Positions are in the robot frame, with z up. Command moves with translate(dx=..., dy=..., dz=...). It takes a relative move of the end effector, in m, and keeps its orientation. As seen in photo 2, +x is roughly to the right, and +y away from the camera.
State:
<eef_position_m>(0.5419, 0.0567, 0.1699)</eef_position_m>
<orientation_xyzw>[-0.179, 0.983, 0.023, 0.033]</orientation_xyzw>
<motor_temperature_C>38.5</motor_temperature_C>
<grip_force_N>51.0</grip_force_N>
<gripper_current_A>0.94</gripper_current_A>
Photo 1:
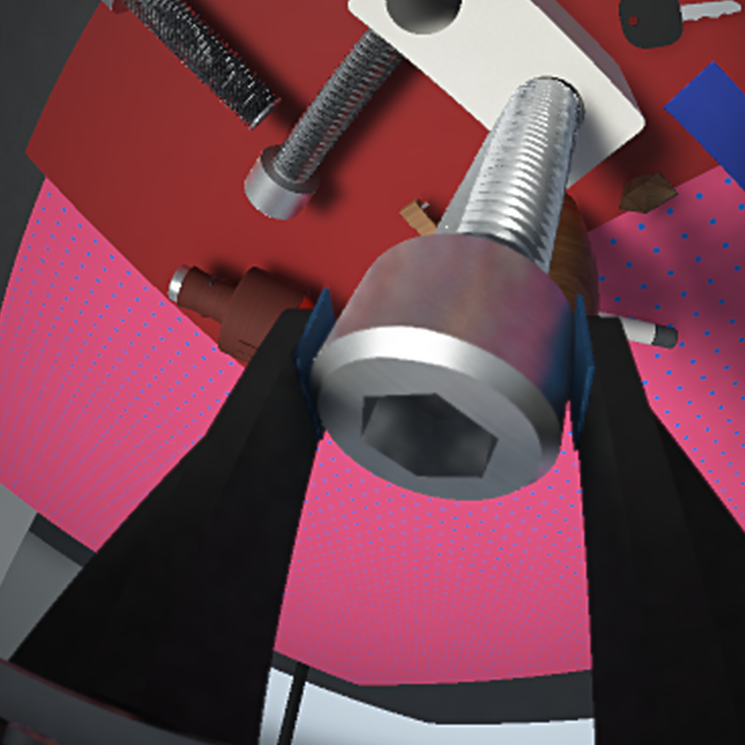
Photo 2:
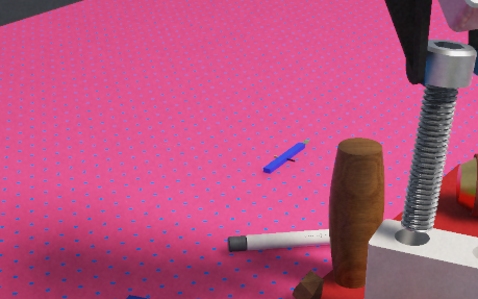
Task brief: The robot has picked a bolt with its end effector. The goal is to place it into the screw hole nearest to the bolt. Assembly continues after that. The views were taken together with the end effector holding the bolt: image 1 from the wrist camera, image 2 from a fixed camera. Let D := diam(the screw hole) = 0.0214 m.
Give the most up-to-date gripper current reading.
0.94 A
